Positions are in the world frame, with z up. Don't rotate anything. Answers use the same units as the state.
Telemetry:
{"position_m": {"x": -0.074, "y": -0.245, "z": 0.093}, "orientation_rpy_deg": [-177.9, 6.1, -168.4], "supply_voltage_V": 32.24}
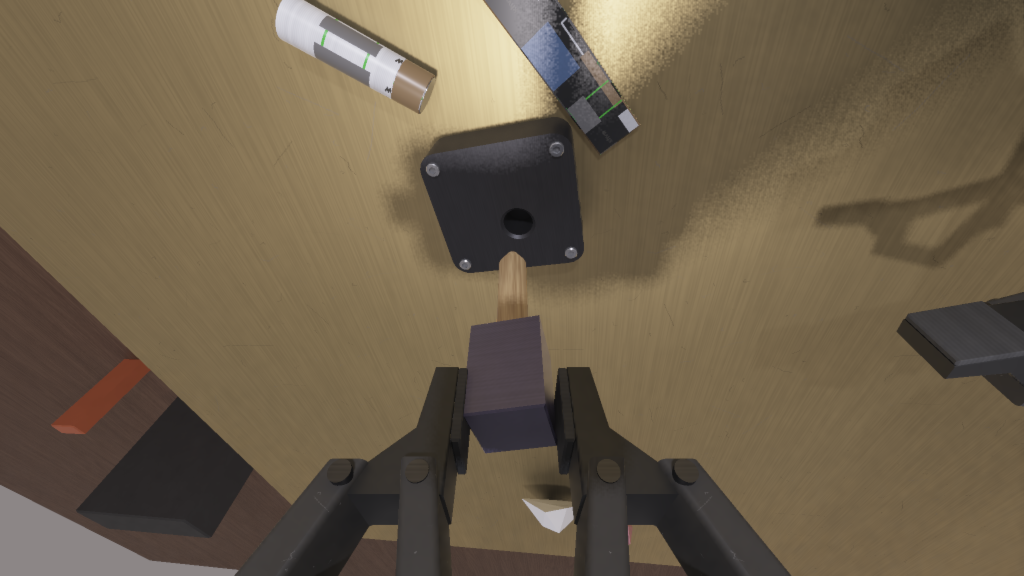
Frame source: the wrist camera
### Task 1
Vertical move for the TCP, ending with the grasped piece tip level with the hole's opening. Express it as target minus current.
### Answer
{"x": 0.000, "y": 0.000, "z": -0.017}
